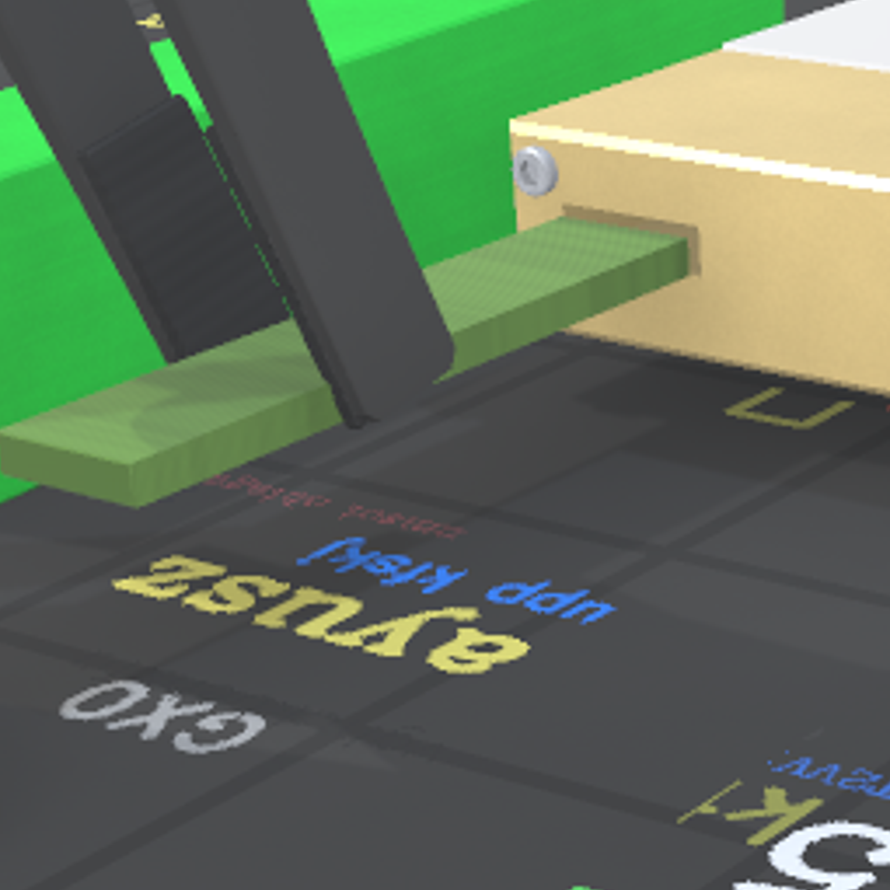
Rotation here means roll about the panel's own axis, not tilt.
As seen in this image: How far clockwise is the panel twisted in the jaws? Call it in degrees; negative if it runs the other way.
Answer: +15
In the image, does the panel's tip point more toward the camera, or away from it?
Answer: away
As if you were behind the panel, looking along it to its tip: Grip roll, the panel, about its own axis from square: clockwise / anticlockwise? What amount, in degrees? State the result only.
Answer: 15° clockwise
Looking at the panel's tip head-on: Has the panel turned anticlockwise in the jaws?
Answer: yes
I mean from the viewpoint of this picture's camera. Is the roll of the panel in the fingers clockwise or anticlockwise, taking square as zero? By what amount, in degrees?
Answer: 15° clockwise
